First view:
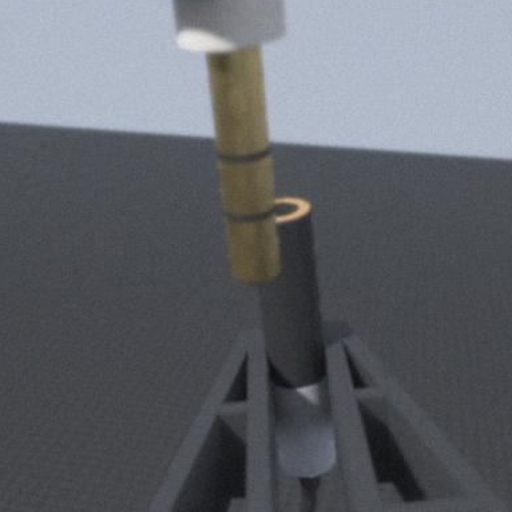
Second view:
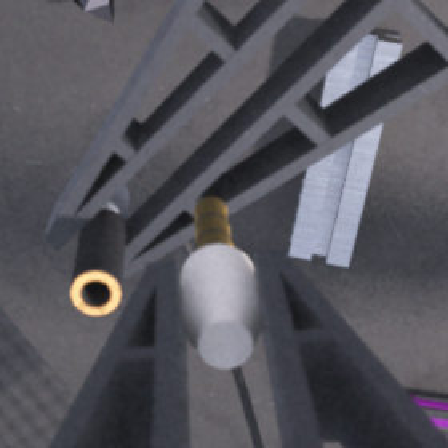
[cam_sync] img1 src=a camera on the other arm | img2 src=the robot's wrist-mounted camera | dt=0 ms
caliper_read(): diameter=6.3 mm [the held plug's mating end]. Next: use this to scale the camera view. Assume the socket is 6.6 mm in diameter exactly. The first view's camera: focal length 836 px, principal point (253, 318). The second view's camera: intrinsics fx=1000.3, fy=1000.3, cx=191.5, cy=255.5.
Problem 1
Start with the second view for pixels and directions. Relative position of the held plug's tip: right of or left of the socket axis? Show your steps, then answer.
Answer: Leading end at (210, 210), socket at (95, 293)
Gap along the axis ≈ 2.3 mm
Pushed straight in, it lands at (209, 205)
Its miss has a component of 112.1 px right
Scale that way ≈ 5.06 px/mm
Offset = 112.1 / 5.06 = 22.2 mm
=> Right
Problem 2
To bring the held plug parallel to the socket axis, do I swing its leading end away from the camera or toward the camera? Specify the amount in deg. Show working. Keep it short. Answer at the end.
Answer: If it were straight, the held plug would be seen about 24° from end-on
It's seen about 22° from end-on
Its back end leans 24 - 22 = 2° toward the camera, so its leading end points away from the camera
=> 2 deg toward
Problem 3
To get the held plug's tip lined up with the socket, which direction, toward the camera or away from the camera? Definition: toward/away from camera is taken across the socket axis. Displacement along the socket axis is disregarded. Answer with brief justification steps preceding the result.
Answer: The second view: leading end at (210, 210), socket at (95, 293)
The first view: leading end at (256, 277), socket at (279, 210)
Let g be the gap along the axis, d the offset away from the second view's camera, and s the offset to the right in the second view
s ≈ 22.1 mm
In the second view it looks -18.4 mm out along the axis: 0.49 g + 0.87 d - 0.1 s = -18.4
In the first view it looks -8.2 mm out along the axis: 0.94 g + 0.27 d - 0.23 s = -8.2
Solving: g = 2.4 mm, d = -20.0 mm
=> Away
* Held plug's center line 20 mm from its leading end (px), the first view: (241, 125)
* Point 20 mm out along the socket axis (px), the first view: (264, 85)
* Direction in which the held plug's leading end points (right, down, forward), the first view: [0.09, 0.87, 0.49]
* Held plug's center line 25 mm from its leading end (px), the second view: (216, 265)
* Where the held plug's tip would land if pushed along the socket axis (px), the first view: (258, 293)
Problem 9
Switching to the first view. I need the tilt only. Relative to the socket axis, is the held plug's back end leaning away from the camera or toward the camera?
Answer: Toward
